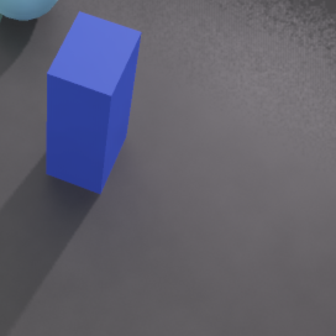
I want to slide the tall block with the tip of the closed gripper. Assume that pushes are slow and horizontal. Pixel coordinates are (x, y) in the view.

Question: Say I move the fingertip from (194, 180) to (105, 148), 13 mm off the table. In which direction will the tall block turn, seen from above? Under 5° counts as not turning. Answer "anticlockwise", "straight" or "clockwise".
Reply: straight
